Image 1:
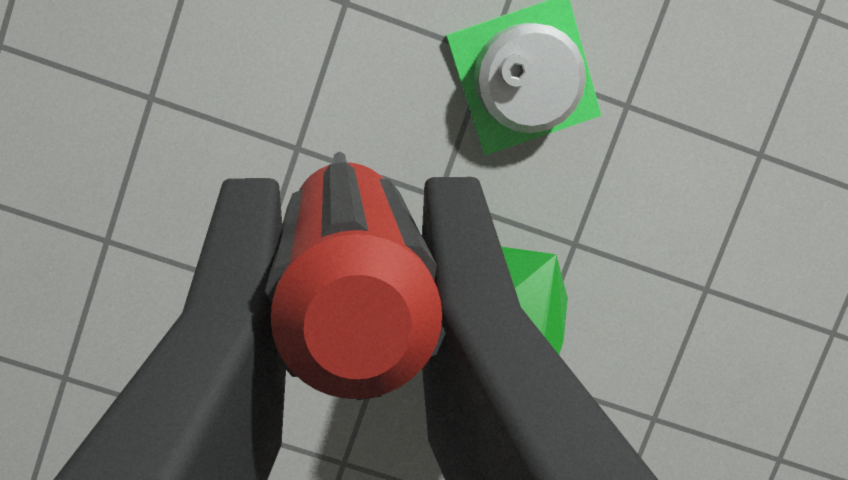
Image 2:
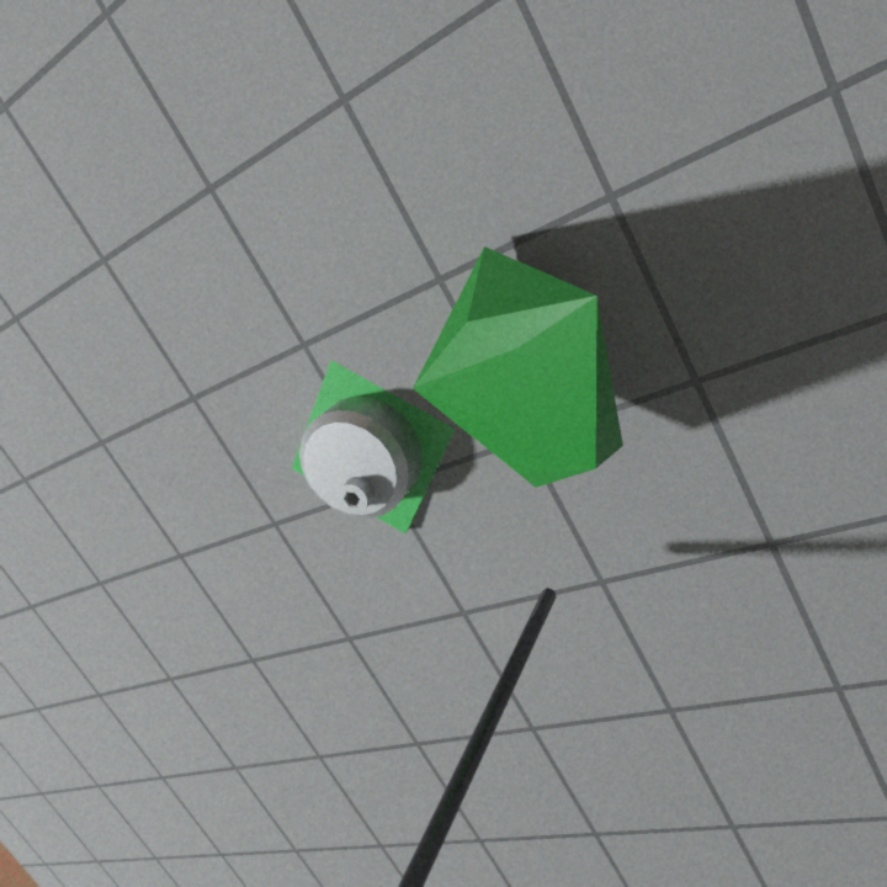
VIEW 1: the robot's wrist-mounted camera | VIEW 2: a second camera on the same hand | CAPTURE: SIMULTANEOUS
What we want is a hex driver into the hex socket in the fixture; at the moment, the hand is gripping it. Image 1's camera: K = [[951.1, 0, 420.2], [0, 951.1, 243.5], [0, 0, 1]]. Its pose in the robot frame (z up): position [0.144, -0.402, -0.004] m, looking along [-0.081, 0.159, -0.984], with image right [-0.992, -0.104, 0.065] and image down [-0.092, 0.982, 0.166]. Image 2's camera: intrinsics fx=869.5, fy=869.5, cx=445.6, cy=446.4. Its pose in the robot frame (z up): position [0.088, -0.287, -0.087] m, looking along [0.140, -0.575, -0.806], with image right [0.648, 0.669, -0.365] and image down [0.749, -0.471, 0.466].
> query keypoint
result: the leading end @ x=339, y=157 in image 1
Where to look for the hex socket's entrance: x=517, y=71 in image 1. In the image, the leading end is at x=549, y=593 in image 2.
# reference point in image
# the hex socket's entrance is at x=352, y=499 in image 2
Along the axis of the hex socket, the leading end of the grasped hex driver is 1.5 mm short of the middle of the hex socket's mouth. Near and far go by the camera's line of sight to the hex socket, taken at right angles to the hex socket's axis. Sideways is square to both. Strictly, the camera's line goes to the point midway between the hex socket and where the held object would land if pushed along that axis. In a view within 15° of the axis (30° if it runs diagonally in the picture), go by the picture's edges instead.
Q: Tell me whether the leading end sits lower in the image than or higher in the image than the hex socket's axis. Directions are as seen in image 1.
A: Lower

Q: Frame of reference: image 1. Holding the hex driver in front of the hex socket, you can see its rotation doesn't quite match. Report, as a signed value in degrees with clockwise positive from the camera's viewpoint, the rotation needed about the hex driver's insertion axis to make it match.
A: -19 degrees

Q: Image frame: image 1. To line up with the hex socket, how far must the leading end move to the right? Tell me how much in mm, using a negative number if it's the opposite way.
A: 40.4

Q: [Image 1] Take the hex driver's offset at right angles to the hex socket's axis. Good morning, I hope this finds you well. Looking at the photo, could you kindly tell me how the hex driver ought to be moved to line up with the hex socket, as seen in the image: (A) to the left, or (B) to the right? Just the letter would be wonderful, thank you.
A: B

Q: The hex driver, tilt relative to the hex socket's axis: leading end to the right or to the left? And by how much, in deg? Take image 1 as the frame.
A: 0°

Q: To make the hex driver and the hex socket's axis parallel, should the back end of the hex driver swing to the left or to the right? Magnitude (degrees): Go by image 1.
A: 0°

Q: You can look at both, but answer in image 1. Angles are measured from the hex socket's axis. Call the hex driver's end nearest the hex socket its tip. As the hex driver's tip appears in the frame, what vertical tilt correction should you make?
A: Tip tilted up

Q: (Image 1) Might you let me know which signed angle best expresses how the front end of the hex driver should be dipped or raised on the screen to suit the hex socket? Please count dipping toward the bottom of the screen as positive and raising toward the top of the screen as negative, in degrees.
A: -2°
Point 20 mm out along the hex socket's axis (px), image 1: x=535, y=77
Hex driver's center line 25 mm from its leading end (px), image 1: x=341, y=171
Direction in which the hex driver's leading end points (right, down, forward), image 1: [-0.10, -0.20, 0.98]
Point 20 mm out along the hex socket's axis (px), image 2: x=306, y=548
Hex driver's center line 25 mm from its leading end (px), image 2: x=510, y=674
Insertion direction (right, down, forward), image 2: [0.34, -0.40, 0.85]
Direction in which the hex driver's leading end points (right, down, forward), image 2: [0.37, -0.43, 0.83]
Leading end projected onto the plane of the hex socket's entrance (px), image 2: x=551, y=589
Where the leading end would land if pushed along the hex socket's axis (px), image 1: x=339, y=156
